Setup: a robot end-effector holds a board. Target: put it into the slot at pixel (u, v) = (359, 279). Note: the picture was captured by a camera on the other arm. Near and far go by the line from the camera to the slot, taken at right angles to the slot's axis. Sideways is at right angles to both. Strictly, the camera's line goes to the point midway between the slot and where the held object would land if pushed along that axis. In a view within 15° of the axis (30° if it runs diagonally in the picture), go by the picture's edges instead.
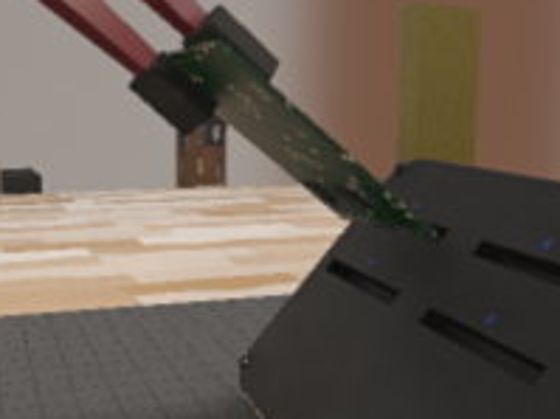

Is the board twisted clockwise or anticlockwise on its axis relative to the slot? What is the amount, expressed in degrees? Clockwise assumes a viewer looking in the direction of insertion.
anticlockwise, 7 degrees
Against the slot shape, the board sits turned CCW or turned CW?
CCW
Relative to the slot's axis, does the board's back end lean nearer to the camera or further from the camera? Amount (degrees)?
nearer, 8 degrees
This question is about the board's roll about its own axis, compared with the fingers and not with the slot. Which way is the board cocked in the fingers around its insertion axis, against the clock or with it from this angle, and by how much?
With the clock, 29°
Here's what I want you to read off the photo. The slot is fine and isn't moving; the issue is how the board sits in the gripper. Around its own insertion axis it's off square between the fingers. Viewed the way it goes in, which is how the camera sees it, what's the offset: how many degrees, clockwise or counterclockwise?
29 degrees clockwise
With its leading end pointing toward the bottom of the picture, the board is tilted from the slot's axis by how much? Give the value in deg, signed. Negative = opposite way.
-2
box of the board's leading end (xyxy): [342, 214, 437, 240]
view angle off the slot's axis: 65 degrees
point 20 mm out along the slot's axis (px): [298, 227]
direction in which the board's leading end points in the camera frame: [0.66, 0.53, 0.54]
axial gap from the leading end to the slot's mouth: 2.9 mm
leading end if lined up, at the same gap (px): [350, 272]
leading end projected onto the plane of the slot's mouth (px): [394, 233]
